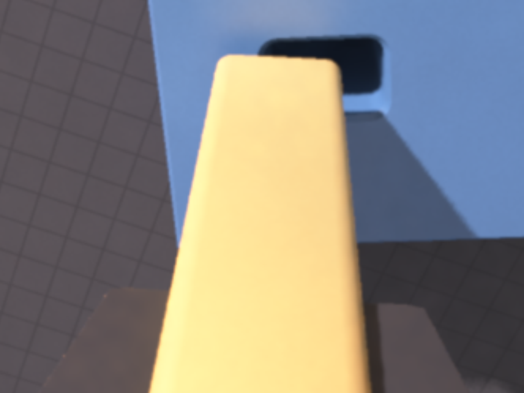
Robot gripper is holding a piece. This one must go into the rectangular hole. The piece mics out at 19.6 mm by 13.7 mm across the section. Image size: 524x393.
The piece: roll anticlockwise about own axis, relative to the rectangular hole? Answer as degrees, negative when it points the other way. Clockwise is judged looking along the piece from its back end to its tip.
-6

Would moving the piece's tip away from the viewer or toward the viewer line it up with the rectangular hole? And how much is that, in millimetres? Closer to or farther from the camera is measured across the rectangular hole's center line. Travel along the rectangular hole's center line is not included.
toward, 0.2 mm

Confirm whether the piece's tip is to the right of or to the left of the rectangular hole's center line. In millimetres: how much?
left, 7.7 mm

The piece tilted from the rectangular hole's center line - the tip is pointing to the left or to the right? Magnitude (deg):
0°

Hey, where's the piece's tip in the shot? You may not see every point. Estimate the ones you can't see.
(277, 93)

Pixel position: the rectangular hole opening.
(324, 80)

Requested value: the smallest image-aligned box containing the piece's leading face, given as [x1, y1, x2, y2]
[223, 58, 333, 127]

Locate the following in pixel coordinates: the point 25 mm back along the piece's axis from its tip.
(273, 173)

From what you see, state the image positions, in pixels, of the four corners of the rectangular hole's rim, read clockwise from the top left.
(261, 44), (384, 38), (385, 115), (267, 120)

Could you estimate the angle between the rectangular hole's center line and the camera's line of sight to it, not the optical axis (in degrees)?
25°

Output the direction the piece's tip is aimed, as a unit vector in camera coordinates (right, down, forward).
[0.04, -0.38, 0.92]

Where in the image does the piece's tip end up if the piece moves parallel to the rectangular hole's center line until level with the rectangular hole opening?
(278, 81)

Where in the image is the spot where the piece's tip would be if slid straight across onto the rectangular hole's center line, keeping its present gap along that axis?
(325, 92)

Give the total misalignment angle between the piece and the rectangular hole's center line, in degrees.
0°

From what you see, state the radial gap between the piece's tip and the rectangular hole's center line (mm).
7.7 mm
